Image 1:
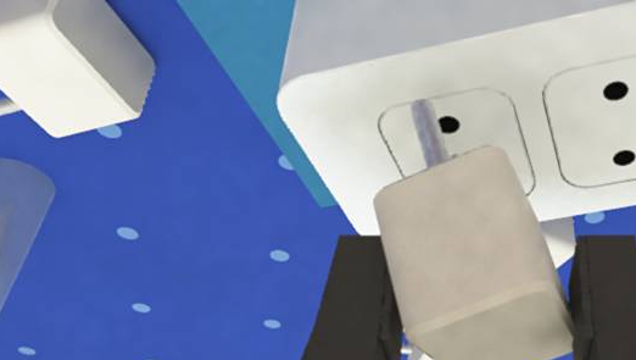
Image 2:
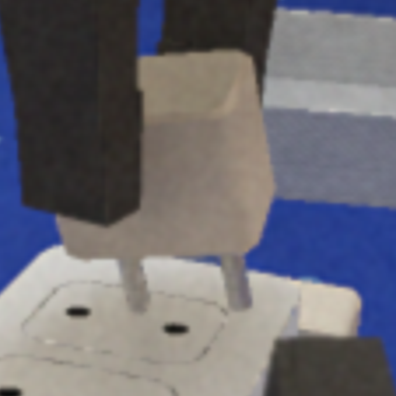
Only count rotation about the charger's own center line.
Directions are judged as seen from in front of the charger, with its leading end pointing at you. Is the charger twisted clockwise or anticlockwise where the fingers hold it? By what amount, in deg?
Clockwise, 16°
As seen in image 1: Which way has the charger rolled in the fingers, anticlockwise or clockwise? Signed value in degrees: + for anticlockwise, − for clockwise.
16
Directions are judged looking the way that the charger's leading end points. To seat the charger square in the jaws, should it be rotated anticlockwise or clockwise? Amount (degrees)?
Clockwise, 16°
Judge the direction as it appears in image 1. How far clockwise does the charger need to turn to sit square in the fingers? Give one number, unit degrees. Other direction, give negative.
16
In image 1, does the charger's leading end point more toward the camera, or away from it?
Away
